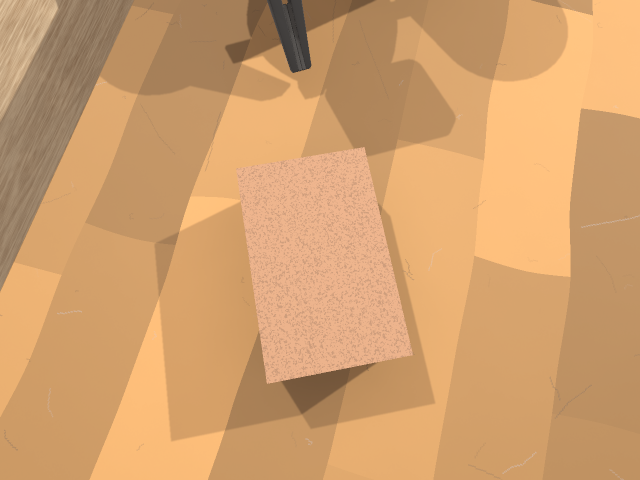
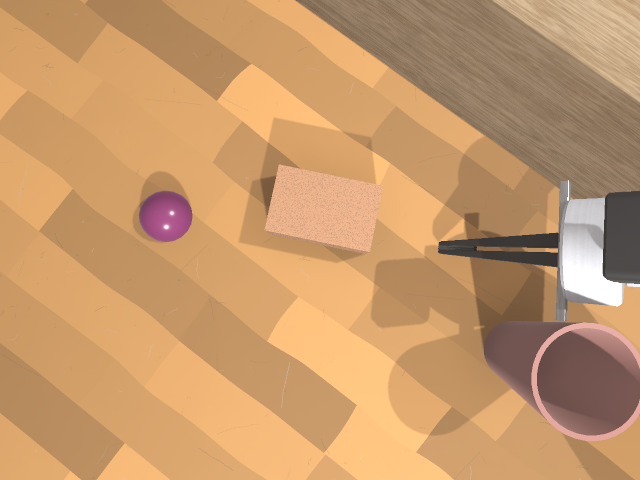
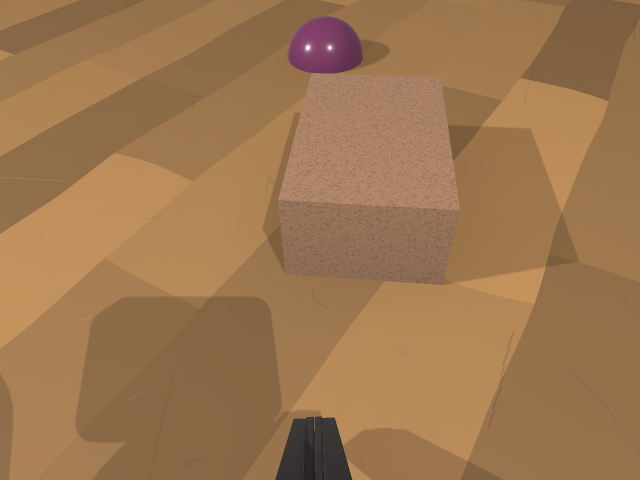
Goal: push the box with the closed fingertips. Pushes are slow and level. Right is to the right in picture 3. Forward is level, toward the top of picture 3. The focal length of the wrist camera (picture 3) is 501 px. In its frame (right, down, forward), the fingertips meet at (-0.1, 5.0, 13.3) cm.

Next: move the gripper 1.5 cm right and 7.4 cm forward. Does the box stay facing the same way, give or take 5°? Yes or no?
Yes
